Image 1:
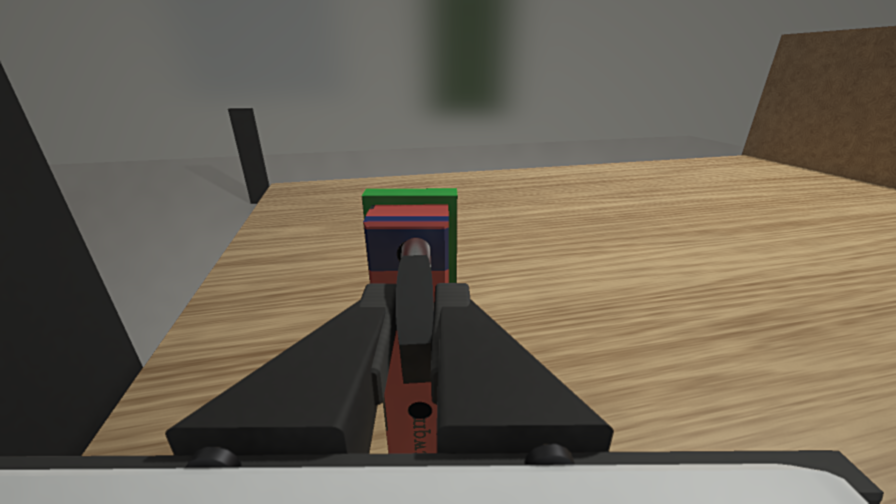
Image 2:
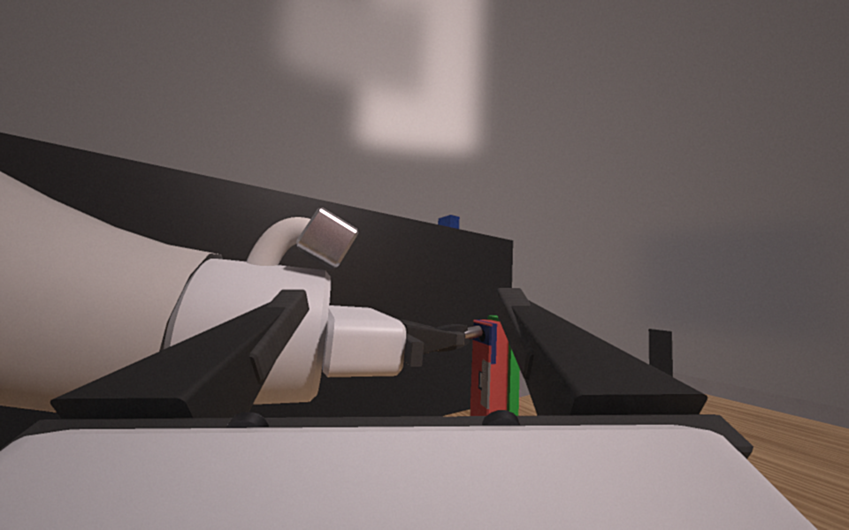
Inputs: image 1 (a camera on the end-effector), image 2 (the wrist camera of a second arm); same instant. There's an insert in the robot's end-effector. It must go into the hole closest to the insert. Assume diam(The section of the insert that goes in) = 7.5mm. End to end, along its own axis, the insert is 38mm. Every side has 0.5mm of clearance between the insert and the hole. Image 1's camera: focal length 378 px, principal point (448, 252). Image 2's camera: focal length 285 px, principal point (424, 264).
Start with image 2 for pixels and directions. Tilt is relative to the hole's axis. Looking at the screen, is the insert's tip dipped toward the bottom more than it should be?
No

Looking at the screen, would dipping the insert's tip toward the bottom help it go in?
Yes

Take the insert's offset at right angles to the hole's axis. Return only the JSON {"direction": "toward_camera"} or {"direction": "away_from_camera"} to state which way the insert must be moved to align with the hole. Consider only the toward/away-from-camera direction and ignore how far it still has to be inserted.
{"direction": "away_from_camera"}

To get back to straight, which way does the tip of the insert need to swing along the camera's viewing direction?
Toward the camera

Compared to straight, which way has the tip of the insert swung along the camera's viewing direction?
Away from the camera
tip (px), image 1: (415, 249)
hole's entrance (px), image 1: (412, 254)
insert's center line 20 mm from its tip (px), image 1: (416, 299)
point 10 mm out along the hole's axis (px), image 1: (409, 271)
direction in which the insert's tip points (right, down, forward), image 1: [-0.07, -0.58, 0.81]
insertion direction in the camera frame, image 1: [-0.01, -0.44, 0.90]
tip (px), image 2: (479, 331)
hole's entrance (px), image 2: (481, 335)
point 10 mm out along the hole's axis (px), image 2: (469, 335)
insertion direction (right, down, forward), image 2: [0.93, 0.08, 0.35]
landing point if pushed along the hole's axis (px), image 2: (483, 331)
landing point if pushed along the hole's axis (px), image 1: (416, 243)
